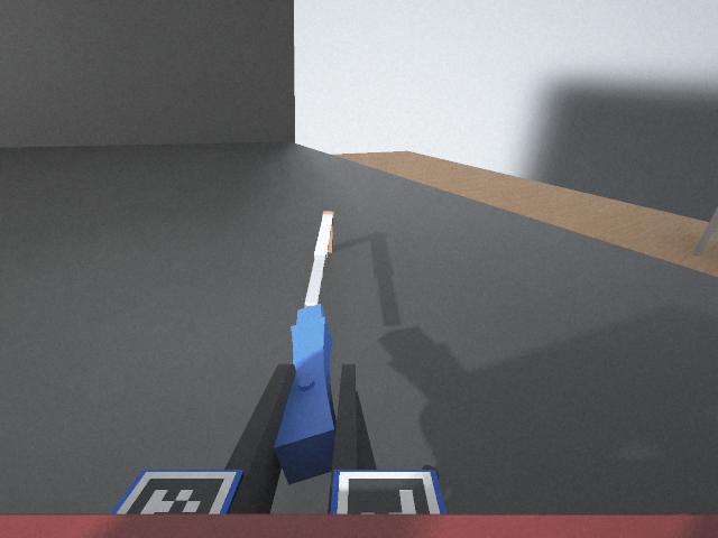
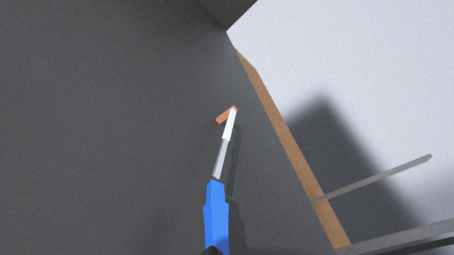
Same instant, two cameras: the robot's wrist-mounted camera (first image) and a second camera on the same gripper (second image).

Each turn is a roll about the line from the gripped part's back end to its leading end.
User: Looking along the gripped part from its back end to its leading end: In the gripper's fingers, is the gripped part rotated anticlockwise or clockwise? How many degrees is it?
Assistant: 15° anticlockwise
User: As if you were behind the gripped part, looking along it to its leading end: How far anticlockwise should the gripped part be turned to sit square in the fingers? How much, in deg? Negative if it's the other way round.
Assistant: -15
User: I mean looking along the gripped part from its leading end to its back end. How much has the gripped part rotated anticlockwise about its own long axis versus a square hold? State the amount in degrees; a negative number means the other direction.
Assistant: -15
